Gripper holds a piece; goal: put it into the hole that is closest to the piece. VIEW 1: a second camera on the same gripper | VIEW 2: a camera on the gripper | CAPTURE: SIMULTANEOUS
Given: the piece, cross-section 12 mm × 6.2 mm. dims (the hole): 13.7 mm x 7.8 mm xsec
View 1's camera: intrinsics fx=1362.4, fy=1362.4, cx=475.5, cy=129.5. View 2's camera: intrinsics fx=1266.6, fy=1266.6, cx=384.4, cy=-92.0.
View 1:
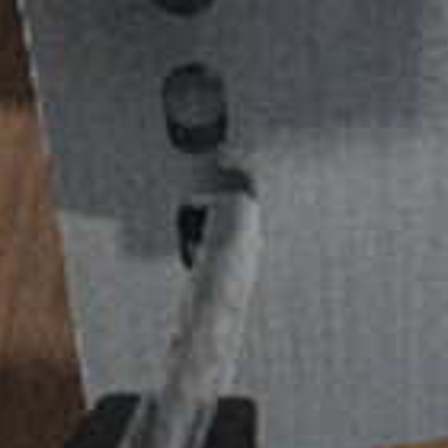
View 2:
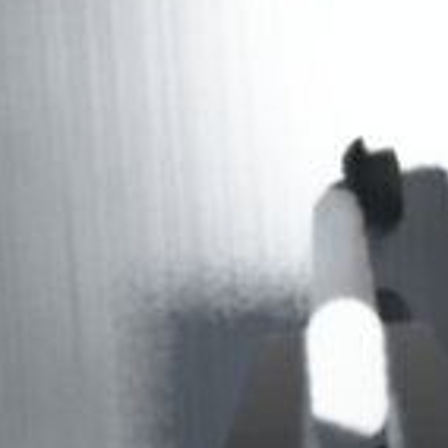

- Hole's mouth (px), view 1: (207, 236)
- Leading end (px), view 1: (236, 229)
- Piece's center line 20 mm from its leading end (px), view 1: (209, 333)
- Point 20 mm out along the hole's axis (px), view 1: (215, 332)
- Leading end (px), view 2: (337, 236)
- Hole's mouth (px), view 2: (372, 186)
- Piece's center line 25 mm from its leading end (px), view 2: (341, 290)
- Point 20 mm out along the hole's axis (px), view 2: (340, 225)
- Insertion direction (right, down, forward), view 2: [0.17, -0.01, 0.99]
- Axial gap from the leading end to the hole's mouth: 5.7 mm
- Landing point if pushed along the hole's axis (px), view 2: (346, 225)
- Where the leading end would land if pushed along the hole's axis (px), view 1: (233, 203)
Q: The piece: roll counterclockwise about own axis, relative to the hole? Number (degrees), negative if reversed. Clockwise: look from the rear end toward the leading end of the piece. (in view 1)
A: 0
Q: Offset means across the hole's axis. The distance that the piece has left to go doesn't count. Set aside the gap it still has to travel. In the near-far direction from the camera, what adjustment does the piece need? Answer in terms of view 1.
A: Move it farther from the camera.
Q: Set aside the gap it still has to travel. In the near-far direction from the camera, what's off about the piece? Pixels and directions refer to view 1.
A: It's too near the camera.
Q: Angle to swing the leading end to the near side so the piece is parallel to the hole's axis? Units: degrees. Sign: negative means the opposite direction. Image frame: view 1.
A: -1
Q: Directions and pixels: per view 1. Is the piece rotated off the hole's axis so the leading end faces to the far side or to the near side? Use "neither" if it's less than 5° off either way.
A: neither
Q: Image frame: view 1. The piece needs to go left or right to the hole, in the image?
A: Left
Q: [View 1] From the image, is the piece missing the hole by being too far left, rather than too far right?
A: No
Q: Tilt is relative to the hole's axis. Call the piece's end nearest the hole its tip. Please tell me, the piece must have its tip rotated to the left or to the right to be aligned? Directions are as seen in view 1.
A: To the left.
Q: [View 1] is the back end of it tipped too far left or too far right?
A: left
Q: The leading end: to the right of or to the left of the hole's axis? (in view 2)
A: Left
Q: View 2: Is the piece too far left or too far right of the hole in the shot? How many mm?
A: Left, 3.3 mm
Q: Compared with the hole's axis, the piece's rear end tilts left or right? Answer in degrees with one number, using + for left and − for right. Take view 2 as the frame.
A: -13
